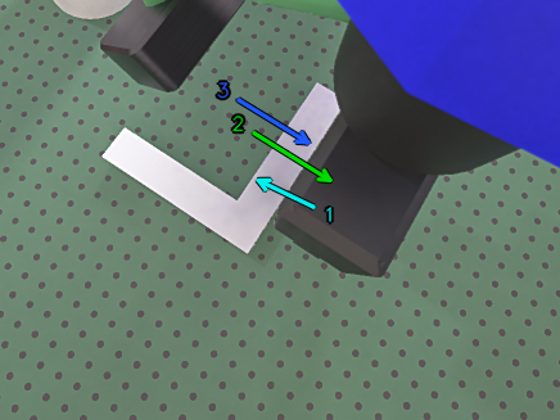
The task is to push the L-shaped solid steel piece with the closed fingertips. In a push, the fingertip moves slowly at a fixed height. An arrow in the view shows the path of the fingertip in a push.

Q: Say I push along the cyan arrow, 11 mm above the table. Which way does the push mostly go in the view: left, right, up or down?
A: left

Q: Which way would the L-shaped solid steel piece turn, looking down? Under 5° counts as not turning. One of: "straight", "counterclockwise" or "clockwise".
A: straight
